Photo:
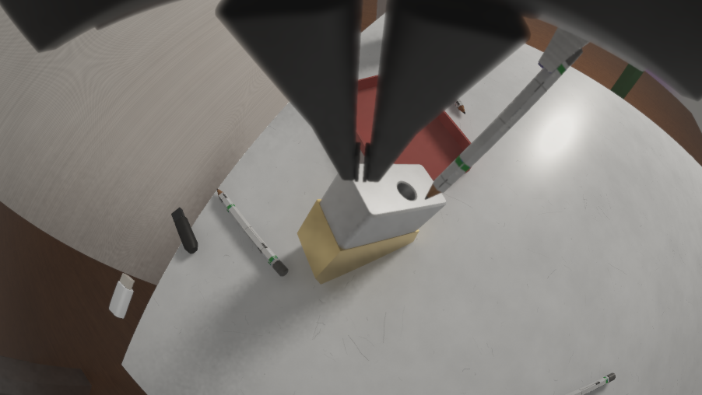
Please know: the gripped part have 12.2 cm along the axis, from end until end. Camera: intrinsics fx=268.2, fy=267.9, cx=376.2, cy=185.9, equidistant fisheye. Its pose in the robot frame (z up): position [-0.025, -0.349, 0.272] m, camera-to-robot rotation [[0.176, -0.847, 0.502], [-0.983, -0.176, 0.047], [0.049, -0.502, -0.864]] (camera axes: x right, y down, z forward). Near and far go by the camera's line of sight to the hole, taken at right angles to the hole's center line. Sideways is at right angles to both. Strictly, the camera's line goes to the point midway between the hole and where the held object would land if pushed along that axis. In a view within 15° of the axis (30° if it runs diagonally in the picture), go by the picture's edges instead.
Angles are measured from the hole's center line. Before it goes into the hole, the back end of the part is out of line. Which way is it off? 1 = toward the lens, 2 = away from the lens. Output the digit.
2

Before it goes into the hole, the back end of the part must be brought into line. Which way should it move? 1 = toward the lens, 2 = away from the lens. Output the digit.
1

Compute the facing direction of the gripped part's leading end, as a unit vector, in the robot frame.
[-0.34, 0.46, -0.82]

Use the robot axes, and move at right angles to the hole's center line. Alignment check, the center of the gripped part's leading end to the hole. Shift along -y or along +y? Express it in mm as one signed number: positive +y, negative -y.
+6.2

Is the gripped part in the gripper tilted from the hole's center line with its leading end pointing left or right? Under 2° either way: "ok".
ok

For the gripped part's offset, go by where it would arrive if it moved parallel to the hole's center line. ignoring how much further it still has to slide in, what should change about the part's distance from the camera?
make it farther

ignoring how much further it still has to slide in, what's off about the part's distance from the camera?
it's too close

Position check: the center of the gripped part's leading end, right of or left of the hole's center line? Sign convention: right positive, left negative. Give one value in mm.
+11.8

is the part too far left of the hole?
no
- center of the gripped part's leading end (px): [425, 199]
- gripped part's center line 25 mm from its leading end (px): [453, 172]
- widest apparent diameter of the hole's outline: 23 px
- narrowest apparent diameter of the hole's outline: 12 px
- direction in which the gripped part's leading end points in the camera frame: [-0.55, 0.62, 0.56]
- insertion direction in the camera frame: [-0.51, 0.62, 0.60]
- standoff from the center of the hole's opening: 10.7 mm
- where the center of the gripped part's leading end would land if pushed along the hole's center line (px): [414, 209]
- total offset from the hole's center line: 15.0 mm
